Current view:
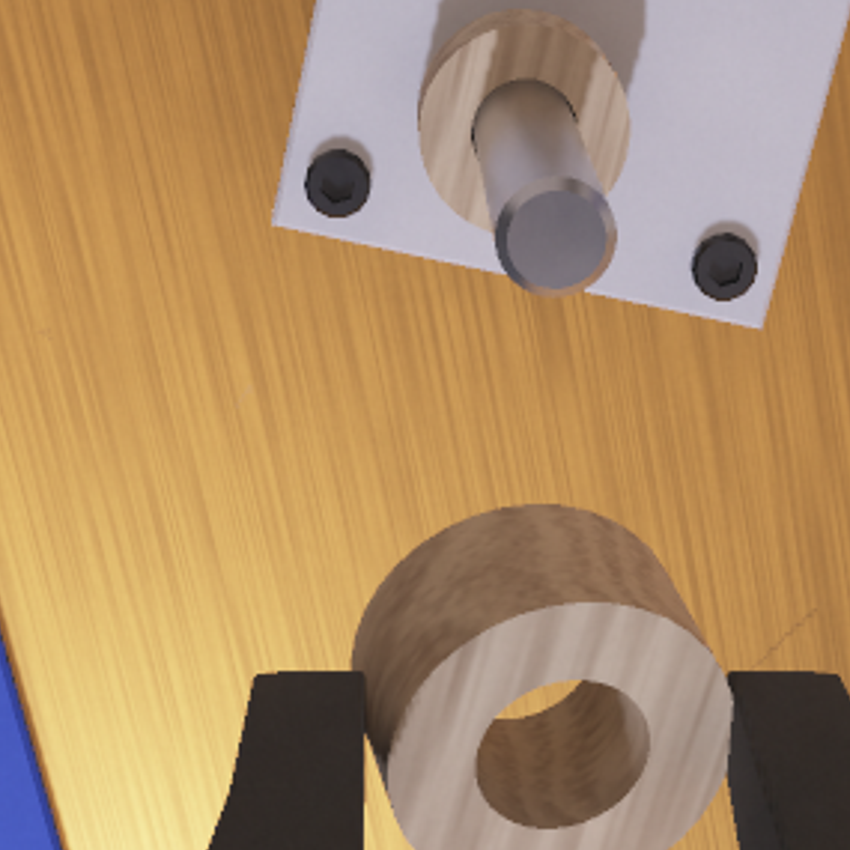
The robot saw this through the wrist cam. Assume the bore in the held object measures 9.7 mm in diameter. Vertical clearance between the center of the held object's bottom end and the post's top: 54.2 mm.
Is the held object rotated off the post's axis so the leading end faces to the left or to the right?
left
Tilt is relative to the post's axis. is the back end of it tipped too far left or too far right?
right
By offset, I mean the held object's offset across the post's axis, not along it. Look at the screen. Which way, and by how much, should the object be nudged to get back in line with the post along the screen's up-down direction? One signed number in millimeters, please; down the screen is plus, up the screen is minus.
-11.7 mm
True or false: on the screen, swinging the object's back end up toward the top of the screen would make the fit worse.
False
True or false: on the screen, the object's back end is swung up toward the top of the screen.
False
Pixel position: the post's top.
[556, 239]
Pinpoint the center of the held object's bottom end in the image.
[515, 648]
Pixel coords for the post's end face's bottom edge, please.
[555, 288]
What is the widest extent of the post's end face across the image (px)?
100 px
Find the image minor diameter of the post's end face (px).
97 px
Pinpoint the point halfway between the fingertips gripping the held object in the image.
[544, 705]
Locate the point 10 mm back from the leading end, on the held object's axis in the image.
[559, 747]
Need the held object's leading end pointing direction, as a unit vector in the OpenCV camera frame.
[-0.19, -0.54, 0.82]
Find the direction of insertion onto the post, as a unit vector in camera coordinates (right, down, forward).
[0.00, -0.37, 0.93]
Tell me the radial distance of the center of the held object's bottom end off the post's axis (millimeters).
13.0 mm
